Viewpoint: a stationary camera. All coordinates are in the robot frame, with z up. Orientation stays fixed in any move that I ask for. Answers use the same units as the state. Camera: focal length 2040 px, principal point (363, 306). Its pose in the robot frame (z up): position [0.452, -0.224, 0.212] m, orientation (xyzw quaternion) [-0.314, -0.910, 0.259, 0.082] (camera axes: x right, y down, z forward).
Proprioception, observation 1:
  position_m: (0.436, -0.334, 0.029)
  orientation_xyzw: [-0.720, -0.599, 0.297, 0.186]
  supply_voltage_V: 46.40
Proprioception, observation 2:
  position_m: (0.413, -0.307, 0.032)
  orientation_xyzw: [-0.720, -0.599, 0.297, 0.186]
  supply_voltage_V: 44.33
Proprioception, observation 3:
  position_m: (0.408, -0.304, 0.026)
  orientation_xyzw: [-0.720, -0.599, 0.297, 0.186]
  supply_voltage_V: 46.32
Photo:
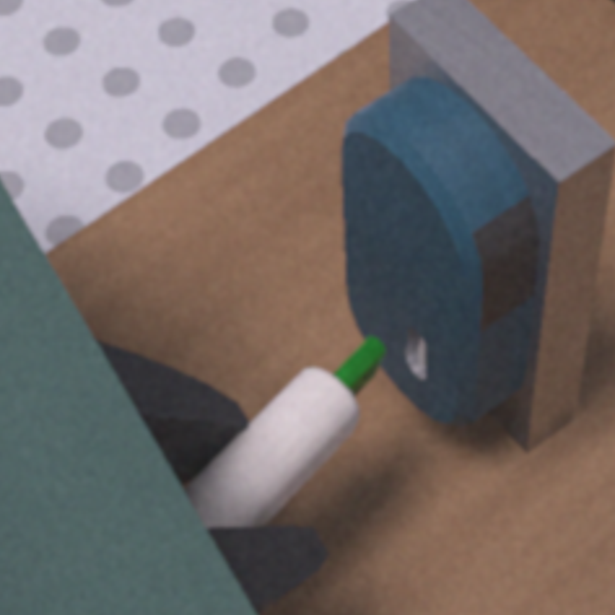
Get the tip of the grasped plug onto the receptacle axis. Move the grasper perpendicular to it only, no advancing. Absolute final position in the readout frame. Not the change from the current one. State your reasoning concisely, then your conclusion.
Now at (0.408, -0.304, 0.026)
Move by (0.000, 0.000, -0.005)
x: 0.408 + 0.000 = 0.408
y: -0.304 + 0.000 = -0.304
z: 0.026 - 0.005 = 0.021
So: (0.408, -0.304, 0.021)
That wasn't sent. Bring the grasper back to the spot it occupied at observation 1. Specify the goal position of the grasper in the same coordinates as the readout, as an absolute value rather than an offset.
(0.436, -0.334, 0.029)
